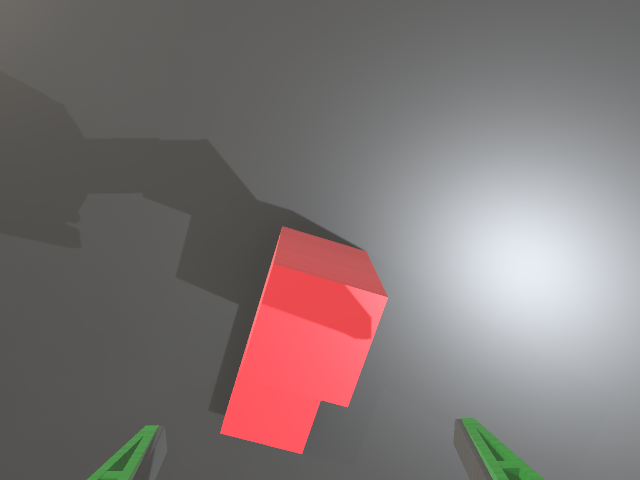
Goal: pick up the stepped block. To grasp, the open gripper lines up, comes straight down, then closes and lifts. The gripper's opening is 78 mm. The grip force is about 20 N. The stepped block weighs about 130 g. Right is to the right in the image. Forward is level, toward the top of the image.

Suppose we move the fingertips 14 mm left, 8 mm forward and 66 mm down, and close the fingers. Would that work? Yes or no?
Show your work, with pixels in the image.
Open fingertips: [177, 316] and [372, 312]
Their height above the table: 36 mm
Way in: clear.
The fingers overlap it by 26 mm from their tips.
Width at the pads: 42 mm
Once gripped, the pads press on it about 10° from head-on.
Weight: about 130 g
Center of mass: [302, 326], 10 mm horizontally from the middle of where it's gripped
The pads can hold that.
Answer: Yes

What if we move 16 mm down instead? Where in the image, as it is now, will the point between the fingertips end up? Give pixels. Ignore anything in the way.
[310, 400]

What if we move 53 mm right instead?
[502, 431]
